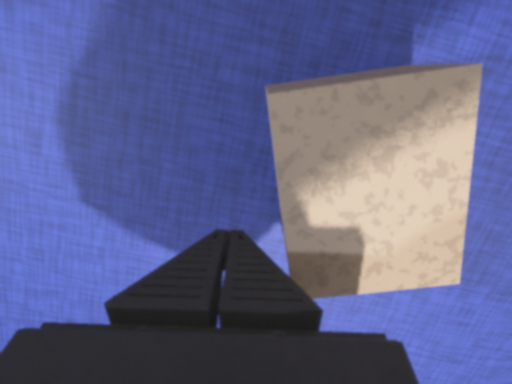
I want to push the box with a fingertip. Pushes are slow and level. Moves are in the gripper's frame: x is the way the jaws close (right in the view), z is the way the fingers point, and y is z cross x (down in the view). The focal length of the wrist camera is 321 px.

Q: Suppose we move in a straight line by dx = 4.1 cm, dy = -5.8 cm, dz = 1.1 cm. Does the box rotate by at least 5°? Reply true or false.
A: true
